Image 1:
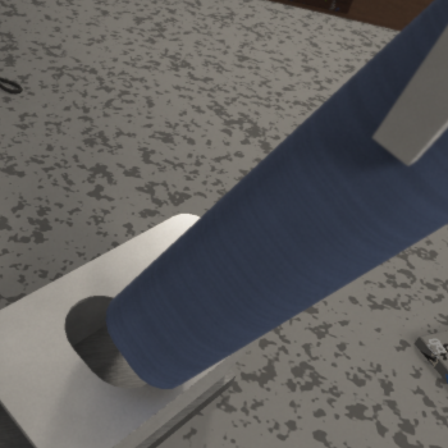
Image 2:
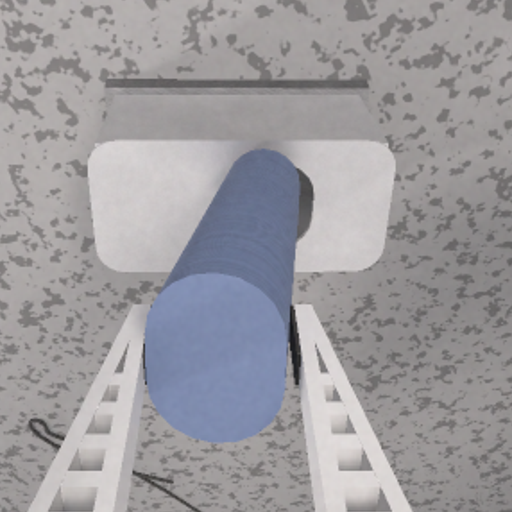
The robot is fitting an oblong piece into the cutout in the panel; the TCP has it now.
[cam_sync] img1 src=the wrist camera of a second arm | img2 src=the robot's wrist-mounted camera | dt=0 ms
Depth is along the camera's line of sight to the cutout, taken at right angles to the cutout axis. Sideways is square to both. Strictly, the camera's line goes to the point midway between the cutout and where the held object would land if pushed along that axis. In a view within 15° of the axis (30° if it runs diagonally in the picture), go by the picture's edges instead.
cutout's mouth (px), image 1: x=114, y=339
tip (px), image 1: x=149, y=338
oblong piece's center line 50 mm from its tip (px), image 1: x=242, y=268
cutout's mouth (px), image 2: x=276, y=207
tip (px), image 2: x=262, y=196
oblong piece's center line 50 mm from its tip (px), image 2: x=251, y=235
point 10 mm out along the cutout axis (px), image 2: x=278, y=219
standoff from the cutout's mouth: 7.5 mm
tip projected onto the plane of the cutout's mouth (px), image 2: x=261, y=188
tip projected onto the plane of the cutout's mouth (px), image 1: x=143, y=349

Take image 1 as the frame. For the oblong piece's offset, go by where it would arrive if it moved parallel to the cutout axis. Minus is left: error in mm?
10.7 mm

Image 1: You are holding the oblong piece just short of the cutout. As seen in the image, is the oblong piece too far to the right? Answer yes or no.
Yes

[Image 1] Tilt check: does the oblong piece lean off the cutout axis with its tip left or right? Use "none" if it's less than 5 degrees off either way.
left

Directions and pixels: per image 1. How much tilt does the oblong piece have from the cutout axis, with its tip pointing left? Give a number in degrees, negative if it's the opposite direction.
15
